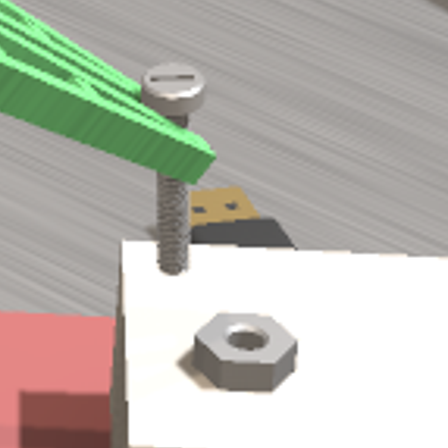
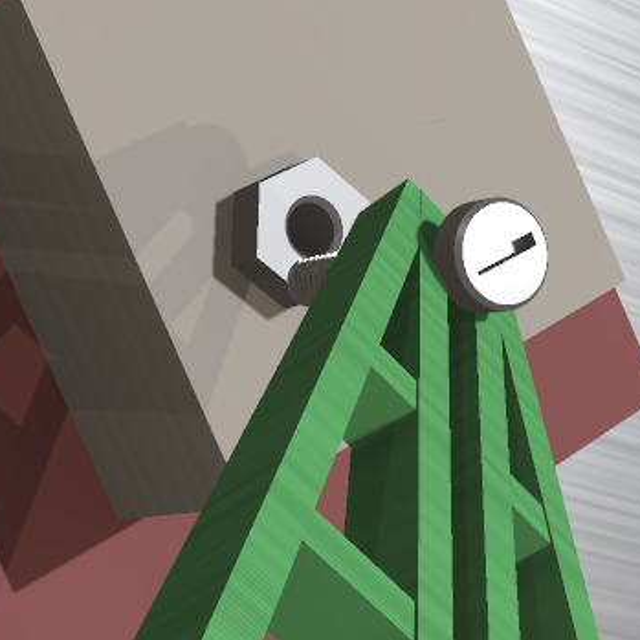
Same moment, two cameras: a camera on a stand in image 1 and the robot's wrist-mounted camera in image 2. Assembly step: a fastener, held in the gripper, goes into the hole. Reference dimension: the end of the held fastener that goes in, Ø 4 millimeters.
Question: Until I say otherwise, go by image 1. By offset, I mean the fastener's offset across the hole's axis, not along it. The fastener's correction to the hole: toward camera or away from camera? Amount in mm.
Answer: Away from camera, 3 mm.

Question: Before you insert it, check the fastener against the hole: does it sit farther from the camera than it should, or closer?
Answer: Closer

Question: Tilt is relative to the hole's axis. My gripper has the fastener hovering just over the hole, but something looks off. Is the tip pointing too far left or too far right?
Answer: Too far right.

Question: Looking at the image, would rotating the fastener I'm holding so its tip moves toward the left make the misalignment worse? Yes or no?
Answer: No

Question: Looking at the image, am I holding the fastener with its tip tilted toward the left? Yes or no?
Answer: No

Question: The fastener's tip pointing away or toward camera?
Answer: away

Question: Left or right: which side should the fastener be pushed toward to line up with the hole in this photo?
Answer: right
